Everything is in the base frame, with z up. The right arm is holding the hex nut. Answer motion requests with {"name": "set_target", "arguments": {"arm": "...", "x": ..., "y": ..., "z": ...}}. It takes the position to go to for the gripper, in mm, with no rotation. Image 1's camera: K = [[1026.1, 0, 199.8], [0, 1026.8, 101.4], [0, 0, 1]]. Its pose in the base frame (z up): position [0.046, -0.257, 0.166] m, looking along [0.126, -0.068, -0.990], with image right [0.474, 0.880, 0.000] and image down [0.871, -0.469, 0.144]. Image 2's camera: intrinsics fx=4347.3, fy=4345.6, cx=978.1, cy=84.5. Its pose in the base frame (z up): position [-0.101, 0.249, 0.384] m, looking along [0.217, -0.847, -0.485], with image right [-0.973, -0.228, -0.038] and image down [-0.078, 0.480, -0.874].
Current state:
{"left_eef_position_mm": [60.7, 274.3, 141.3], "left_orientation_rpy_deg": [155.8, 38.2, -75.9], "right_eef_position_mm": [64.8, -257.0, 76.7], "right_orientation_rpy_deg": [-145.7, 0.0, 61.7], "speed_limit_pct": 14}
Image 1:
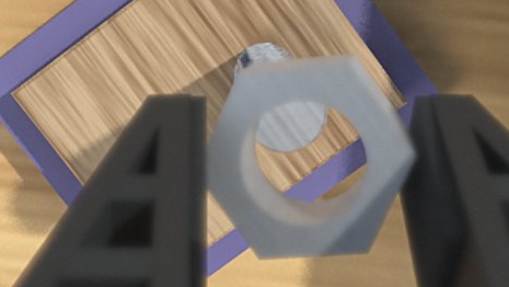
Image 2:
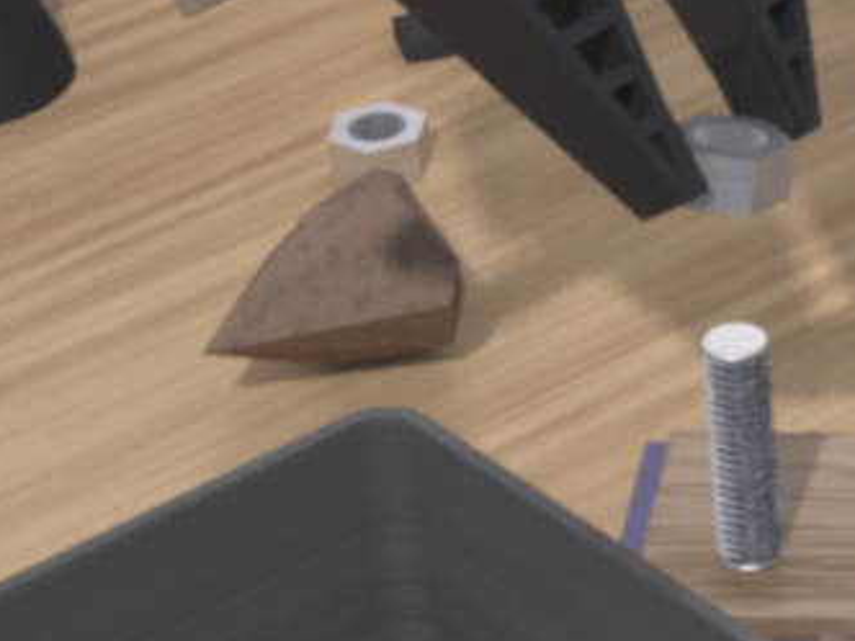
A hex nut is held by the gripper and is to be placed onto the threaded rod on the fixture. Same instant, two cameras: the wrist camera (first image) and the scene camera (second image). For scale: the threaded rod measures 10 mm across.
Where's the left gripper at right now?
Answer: [60.7, 274.3, 141.3]
